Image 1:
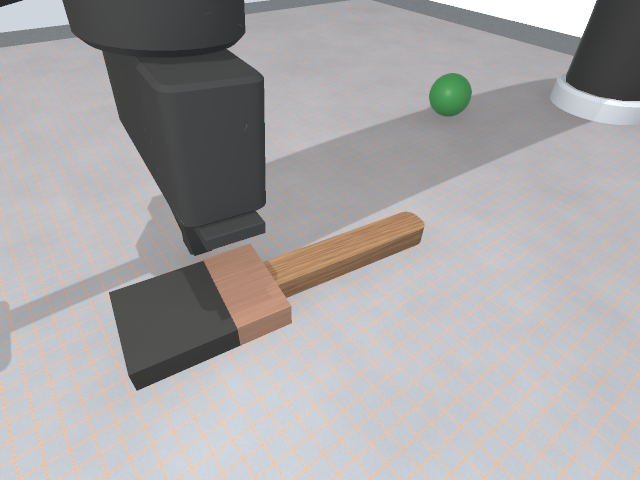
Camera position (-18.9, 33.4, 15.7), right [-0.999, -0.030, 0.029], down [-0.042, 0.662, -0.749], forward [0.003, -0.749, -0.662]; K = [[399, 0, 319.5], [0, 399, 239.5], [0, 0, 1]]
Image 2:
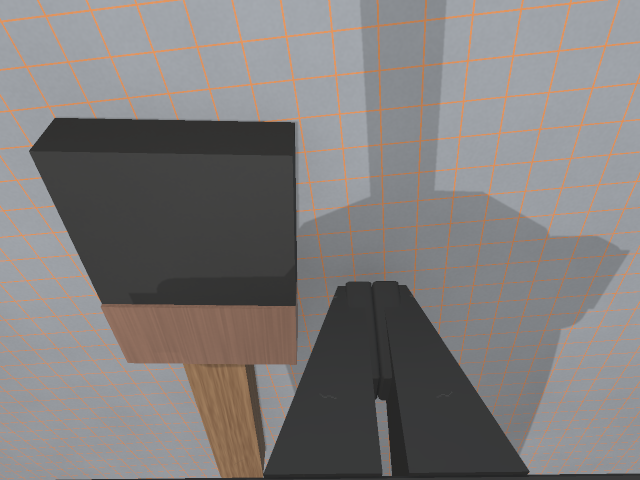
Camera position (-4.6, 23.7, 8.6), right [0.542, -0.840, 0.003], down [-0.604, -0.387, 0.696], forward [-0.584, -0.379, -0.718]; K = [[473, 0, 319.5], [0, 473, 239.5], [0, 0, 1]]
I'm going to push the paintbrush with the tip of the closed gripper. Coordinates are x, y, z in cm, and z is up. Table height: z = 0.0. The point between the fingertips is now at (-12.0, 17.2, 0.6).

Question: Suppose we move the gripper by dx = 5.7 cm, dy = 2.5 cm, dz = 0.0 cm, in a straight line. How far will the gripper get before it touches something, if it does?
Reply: All the way

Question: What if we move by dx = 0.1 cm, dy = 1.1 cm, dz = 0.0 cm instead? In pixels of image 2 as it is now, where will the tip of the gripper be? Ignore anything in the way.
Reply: (338, 277)

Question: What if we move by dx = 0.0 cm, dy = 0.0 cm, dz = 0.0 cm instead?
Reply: (370, 294)
